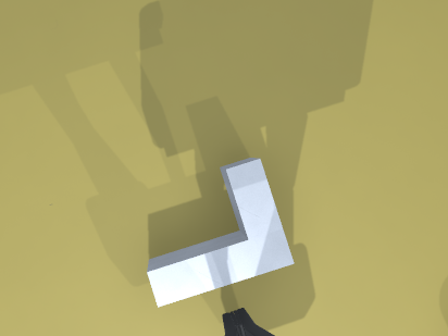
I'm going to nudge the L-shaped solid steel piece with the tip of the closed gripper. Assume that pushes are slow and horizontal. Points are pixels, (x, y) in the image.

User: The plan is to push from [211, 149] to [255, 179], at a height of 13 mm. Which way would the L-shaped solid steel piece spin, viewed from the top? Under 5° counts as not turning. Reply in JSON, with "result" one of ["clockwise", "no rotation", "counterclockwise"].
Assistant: {"result": "clockwise"}
